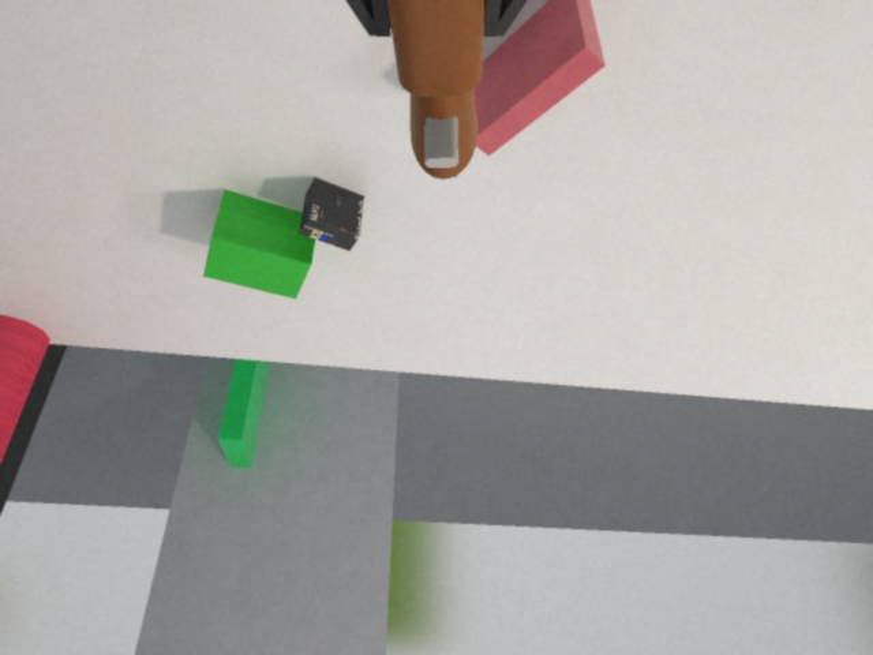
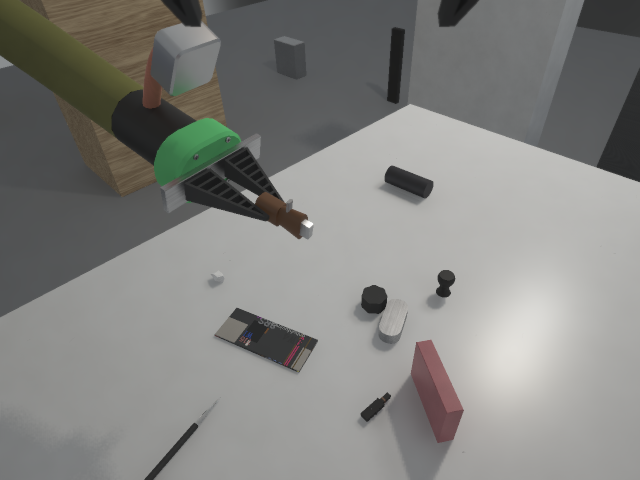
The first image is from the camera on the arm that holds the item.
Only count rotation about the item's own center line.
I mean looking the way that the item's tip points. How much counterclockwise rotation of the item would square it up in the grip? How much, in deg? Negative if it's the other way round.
0

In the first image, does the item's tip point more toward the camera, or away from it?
away

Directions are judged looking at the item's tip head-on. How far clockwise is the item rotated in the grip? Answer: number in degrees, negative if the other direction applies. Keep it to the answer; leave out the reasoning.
0
